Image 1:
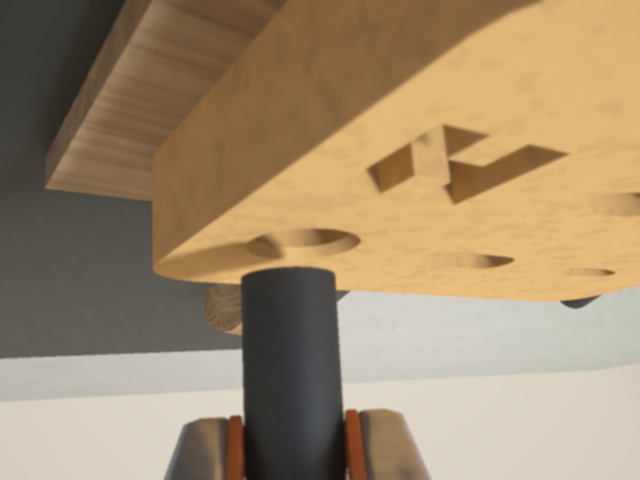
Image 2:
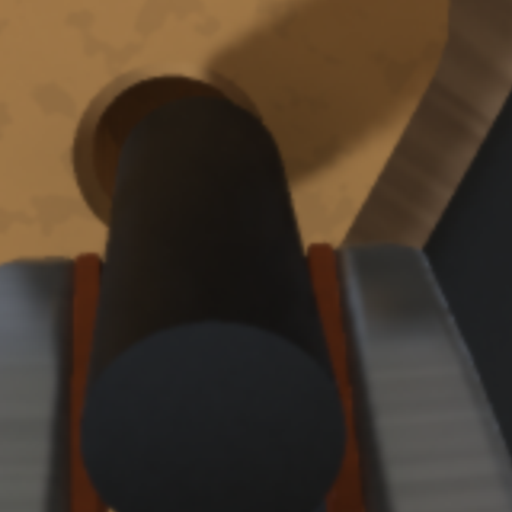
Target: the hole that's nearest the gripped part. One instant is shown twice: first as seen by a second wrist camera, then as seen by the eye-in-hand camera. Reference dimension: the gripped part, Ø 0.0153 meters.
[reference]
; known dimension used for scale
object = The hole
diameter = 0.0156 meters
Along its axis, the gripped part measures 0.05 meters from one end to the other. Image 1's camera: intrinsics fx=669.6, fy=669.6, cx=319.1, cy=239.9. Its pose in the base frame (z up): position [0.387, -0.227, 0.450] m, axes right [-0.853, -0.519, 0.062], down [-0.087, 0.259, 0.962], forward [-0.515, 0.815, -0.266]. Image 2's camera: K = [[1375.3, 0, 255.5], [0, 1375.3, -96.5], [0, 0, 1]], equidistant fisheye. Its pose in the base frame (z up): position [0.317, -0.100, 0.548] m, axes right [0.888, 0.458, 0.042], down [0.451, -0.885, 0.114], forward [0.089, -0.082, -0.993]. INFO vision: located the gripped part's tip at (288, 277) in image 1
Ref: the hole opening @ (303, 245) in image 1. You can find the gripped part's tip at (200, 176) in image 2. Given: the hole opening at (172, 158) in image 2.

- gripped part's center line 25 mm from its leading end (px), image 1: (294, 439)
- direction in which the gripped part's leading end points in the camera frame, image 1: [-0.05, -0.96, 0.27]
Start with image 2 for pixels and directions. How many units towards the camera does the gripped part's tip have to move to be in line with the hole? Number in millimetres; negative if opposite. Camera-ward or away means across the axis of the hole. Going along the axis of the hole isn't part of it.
+0.1
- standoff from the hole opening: 5.3 mm
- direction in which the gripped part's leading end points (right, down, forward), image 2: [-0.05, -0.11, 0.99]
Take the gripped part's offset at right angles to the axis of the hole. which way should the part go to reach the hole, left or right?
left
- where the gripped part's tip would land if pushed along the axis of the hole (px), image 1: (286, 245)
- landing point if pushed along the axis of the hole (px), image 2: (200, 159)
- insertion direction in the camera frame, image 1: [-0.06, -0.96, 0.27]
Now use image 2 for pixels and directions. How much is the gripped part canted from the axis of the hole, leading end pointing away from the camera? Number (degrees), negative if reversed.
+0.1
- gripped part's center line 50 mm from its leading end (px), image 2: (213, 440)
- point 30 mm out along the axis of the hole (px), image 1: (314, 435)
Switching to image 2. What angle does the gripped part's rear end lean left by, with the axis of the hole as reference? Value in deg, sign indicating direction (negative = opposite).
-0.6
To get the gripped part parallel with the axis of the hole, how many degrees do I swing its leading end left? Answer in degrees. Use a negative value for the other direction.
-0.6
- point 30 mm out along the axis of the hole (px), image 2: (165, 276)
